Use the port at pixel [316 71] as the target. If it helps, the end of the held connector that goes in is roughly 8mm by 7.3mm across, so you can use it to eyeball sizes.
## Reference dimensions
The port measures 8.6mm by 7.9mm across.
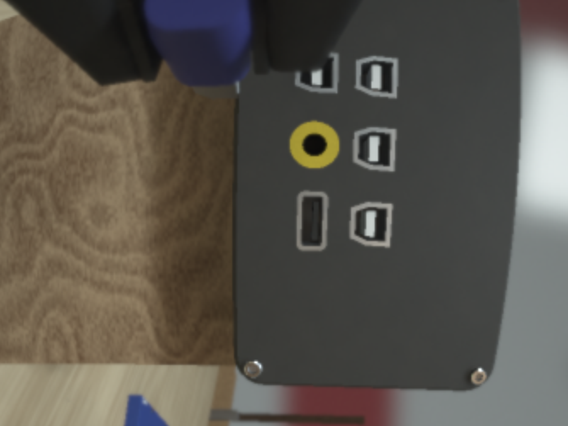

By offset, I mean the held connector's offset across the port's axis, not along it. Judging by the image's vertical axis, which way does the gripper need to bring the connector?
Up

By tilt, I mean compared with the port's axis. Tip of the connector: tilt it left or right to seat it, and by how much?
Right by 6°

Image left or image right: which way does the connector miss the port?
Image left

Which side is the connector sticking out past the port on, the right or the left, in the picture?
left
